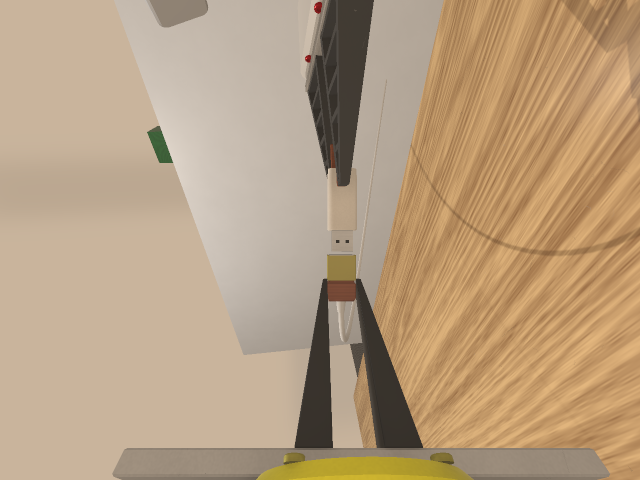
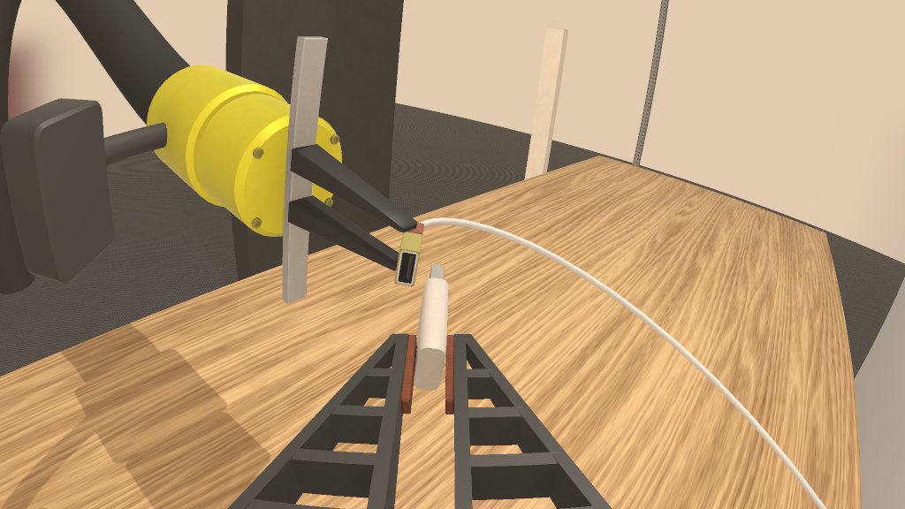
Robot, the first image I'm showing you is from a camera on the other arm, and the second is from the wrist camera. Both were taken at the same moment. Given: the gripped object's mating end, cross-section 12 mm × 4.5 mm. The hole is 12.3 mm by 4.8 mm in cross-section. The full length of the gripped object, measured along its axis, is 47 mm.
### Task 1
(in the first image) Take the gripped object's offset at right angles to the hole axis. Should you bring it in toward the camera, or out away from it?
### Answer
In toward the camera

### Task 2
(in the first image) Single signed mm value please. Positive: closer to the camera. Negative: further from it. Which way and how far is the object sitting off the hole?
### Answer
-10.6

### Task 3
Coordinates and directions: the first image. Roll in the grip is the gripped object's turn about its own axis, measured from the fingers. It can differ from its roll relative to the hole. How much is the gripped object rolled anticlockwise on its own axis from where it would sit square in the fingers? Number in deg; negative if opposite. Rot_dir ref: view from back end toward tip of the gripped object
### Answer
-10

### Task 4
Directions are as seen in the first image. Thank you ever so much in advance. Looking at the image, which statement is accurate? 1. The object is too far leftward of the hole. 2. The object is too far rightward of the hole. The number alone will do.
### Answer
2

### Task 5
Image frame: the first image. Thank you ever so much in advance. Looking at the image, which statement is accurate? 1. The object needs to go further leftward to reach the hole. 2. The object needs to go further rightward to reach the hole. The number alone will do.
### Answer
1
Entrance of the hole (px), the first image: (340, 254)
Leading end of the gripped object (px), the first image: (342, 251)
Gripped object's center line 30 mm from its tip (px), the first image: (342, 199)
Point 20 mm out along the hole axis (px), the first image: (340, 217)
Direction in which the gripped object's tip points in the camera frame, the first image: [0.00, 1.00, -0.01]
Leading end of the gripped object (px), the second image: (435, 279)
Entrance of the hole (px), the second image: (407, 268)
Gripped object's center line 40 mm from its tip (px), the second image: (430, 354)
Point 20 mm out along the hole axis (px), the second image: (401, 300)
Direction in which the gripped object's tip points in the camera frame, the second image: [0.01, -0.49, 0.87]
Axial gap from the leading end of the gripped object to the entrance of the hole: 1.4 mm
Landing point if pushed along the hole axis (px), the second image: (435, 276)
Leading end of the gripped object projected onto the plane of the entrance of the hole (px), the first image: (342, 253)
